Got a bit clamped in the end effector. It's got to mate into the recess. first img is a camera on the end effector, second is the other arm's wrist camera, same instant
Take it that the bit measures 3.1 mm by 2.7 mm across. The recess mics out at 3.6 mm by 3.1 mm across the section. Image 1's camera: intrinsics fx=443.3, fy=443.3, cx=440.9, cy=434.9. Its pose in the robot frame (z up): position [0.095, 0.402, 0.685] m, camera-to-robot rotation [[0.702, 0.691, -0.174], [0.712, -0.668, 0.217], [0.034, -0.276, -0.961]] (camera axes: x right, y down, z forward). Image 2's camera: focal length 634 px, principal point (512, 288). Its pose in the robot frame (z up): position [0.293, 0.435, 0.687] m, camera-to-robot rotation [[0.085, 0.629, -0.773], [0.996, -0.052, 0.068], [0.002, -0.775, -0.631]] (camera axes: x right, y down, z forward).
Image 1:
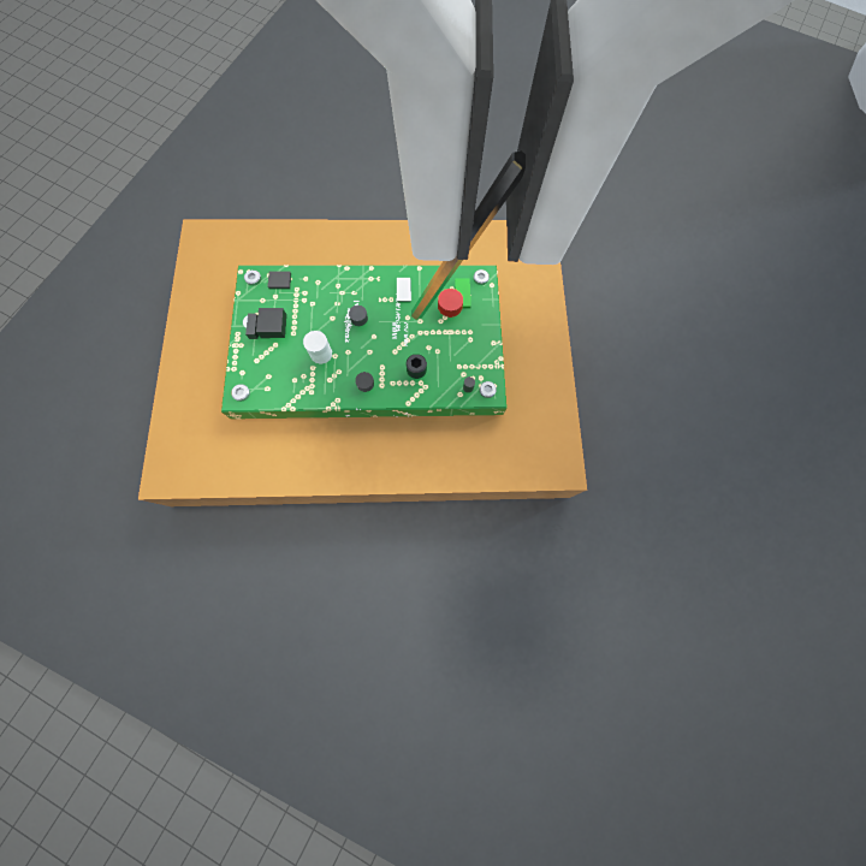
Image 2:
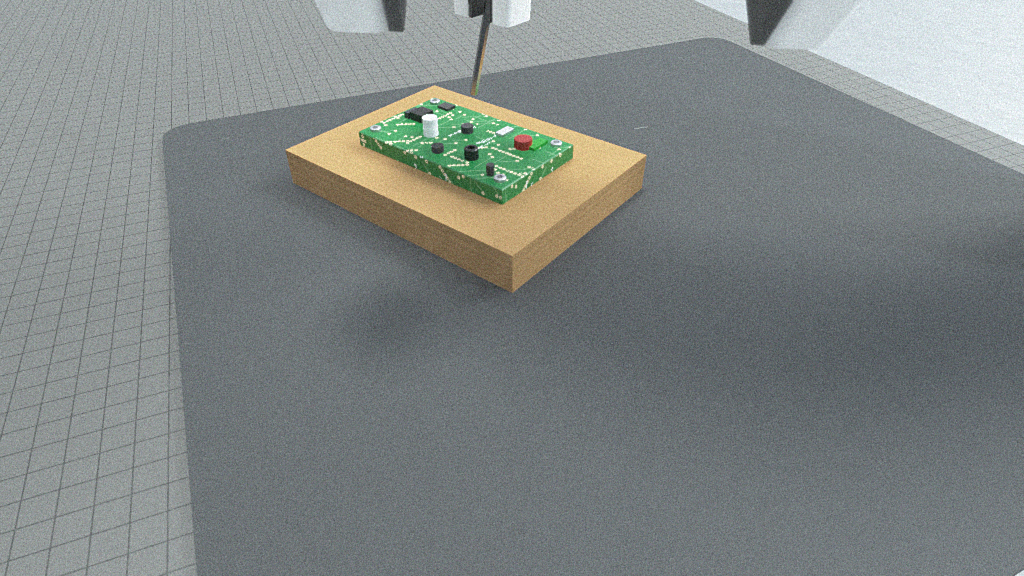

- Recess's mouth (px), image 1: (416, 362)
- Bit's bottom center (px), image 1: (416, 314)
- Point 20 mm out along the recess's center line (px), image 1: (414, 327)
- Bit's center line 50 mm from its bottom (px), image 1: (521, 159)
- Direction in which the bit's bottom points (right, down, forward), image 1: [-0.34, 0.18, 0.92]
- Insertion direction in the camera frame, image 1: [-0.03, 0.28, 0.96]
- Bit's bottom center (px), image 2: (473, 93)
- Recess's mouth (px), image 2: (471, 147)
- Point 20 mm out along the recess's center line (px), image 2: (469, 100)
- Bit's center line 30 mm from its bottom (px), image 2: (485, 24)
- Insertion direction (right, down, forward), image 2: [0.00, 0.78, 0.63]
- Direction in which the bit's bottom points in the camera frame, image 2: [-0.19, 0.57, 0.80]
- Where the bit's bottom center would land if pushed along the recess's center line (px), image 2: (475, 145)
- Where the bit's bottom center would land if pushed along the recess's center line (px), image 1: (417, 356)

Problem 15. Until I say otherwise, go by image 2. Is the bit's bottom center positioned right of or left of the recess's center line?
Right

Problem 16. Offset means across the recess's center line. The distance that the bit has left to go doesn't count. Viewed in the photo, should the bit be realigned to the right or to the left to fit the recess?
Left

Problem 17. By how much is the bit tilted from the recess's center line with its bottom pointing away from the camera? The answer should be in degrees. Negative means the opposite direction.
16.1

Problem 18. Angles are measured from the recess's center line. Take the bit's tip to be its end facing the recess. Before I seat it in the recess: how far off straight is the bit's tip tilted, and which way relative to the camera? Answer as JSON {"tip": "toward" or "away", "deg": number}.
{"tip": "away", "deg": 16.1}

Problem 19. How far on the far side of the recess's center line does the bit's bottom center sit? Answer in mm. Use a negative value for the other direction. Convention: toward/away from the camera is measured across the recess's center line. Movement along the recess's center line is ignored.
1

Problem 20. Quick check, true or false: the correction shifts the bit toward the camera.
True

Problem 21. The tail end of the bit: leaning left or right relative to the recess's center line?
Right

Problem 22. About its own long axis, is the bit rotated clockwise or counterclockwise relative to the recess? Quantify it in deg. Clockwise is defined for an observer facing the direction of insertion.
Hard to tell from this view: probably between 27.0° clockwise and 1.0° counterclockwise. A closer look or another angle would help.
